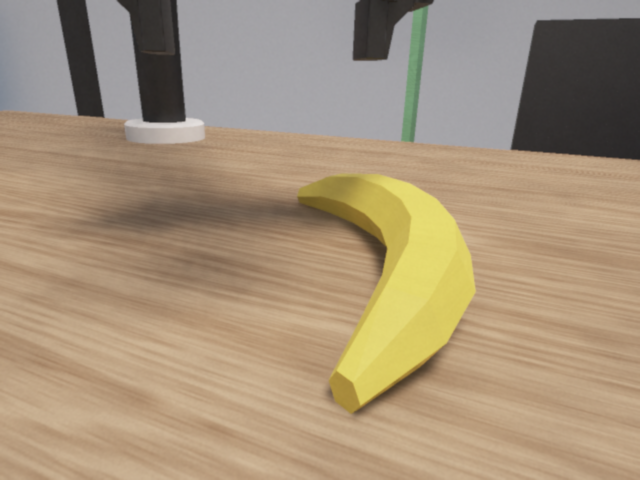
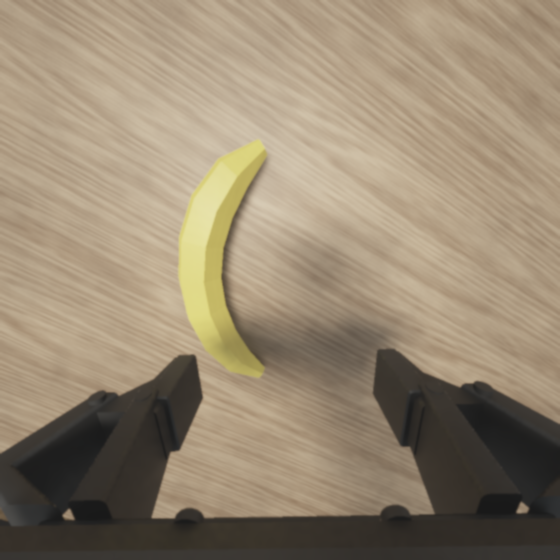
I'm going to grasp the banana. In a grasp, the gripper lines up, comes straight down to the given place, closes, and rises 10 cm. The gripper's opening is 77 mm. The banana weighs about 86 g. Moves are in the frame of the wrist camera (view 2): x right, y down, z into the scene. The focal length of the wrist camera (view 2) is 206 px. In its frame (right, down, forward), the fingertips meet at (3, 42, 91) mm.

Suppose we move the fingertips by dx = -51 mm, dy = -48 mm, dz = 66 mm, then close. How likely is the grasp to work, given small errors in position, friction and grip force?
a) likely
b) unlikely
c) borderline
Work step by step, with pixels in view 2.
Open fingertips: (166, 273) and (266, 269)
Their height above the table: 5 mm
Way in: clear.
The fingers overlap it by 22 mm from their tips.
Width at the pads: 33 mm
Once gripped, the pads press on it about 5° from head-on.
Weight: about 86 g
Center of mass: (214, 277), 11 mm horizontally from the middle of where it's gripped
The pads can hold that.
Answer: a

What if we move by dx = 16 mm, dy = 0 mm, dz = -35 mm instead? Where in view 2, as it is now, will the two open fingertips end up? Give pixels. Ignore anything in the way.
(208, 437) and (493, 431)

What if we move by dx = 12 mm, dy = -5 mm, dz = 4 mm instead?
(228, 362) and (395, 358)
